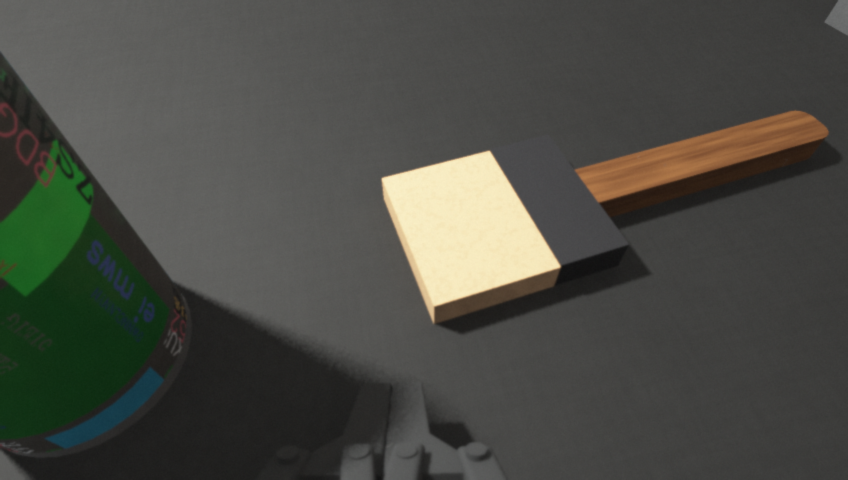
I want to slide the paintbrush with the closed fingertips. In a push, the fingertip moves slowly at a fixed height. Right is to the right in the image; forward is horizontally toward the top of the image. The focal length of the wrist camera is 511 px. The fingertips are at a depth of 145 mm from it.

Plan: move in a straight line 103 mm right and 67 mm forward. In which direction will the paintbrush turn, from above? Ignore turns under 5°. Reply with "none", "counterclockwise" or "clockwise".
none

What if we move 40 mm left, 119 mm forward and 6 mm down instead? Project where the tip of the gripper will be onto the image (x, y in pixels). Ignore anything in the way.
(312, 143)
